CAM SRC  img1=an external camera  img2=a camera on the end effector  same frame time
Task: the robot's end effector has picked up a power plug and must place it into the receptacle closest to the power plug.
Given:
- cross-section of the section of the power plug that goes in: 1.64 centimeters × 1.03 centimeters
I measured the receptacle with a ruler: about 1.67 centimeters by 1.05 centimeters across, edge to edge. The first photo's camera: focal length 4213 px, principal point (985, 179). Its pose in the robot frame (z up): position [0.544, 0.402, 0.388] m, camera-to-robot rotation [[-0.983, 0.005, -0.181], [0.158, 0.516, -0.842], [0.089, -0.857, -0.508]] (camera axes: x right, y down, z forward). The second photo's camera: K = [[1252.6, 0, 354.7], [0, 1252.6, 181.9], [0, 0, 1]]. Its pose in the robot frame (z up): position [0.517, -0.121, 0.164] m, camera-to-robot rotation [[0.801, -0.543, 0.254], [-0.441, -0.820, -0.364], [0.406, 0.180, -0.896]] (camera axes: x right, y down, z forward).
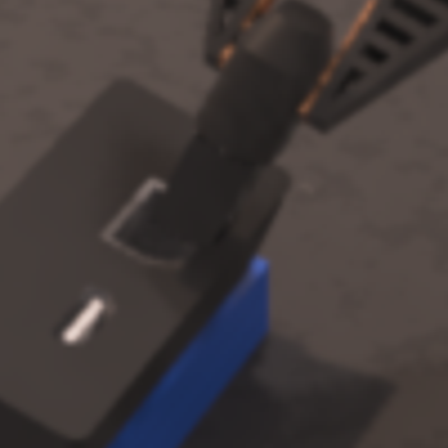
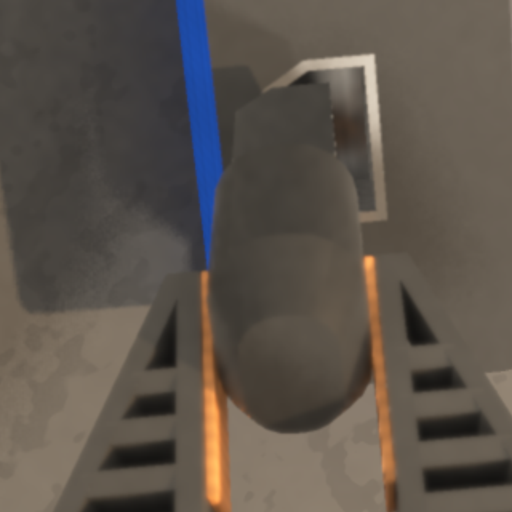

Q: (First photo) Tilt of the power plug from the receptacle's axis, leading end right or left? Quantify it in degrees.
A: left, 3°

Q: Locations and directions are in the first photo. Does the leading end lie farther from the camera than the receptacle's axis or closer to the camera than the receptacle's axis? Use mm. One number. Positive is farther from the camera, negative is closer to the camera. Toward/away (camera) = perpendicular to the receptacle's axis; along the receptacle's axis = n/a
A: -1

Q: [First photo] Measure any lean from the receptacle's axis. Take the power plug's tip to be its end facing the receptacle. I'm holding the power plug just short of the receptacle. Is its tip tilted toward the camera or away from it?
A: Toward the camera.

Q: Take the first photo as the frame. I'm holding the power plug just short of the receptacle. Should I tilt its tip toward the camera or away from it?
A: Away from the camera.

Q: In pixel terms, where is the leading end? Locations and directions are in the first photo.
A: (191, 223)

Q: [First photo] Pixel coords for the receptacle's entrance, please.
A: (161, 228)

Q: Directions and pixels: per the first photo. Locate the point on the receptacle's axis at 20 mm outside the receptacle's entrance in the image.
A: (205, 135)

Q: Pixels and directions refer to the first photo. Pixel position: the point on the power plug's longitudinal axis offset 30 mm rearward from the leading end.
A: (279, 63)

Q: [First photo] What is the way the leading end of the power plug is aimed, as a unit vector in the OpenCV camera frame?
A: [-0.50, 0.82, 0.28]

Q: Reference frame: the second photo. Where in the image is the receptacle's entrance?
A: (323, 143)

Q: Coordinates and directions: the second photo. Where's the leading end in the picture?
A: (288, 153)

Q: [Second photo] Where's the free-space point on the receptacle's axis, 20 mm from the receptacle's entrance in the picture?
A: (326, 184)

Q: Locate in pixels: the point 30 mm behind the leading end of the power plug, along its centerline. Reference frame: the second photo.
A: (291, 314)

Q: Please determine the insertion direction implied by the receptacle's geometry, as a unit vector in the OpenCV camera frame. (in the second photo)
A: [-0.04, -0.23, 0.97]

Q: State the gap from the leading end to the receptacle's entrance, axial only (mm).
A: 4 mm

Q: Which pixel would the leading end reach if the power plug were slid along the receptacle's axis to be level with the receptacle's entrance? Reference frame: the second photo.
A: (289, 146)

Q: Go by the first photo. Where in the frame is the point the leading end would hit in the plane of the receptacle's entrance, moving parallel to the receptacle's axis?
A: (183, 240)
